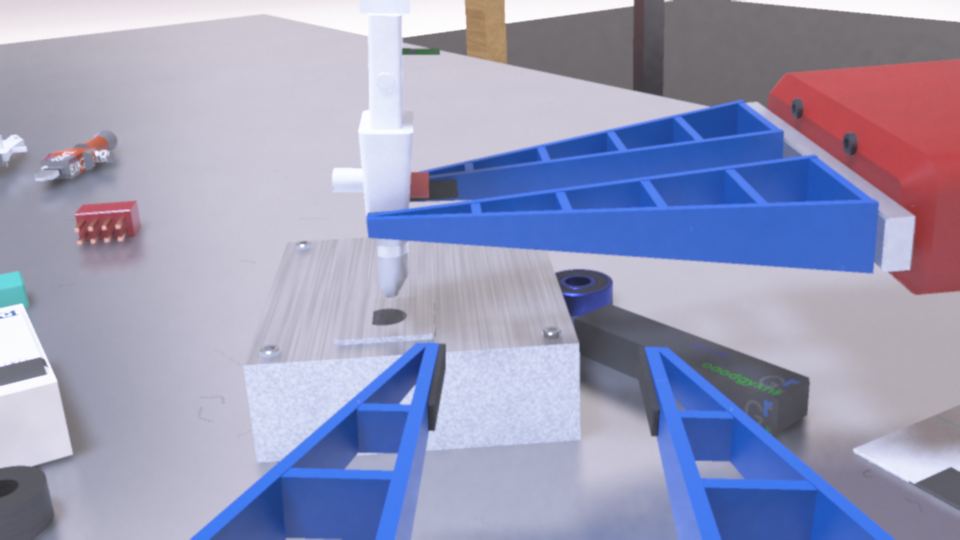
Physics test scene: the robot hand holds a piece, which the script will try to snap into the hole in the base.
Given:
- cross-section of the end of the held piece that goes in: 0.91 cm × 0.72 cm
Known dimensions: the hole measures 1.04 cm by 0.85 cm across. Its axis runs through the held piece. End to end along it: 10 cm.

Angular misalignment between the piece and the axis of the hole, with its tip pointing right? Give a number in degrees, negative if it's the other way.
-4
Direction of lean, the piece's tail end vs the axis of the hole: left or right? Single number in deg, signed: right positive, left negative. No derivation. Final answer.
4
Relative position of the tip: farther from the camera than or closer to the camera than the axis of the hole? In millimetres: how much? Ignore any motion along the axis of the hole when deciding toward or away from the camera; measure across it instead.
0.2 mm farther
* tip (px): (389, 295)
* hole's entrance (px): (385, 316)
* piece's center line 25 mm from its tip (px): (388, 196)
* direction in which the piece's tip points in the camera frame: [-0.02, 0.93, 0.36]
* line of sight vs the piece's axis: 68 deg
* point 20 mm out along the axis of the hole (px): (379, 240)
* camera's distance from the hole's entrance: 25.4 cm
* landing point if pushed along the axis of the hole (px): (391, 316)
